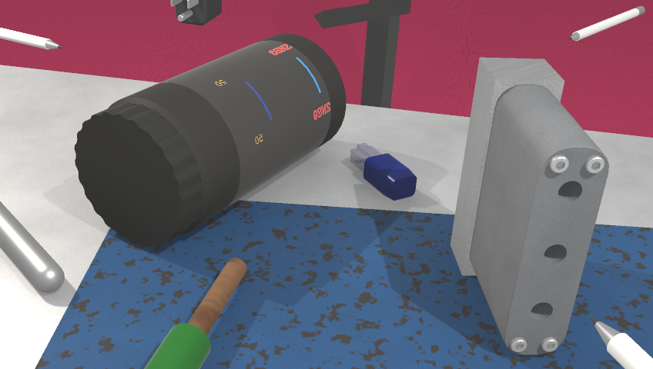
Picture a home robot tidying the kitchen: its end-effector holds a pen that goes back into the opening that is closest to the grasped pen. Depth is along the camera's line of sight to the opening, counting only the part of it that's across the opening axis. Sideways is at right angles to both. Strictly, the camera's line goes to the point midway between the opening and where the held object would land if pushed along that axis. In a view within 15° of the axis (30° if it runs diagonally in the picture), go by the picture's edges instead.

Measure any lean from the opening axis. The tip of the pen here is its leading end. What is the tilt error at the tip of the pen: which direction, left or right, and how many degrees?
Left, 13°

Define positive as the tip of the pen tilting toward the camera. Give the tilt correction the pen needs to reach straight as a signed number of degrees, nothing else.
-9

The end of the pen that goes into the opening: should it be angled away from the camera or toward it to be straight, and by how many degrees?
Away from the camera, 9°

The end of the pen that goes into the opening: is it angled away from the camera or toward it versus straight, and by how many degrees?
Toward the camera, 9°
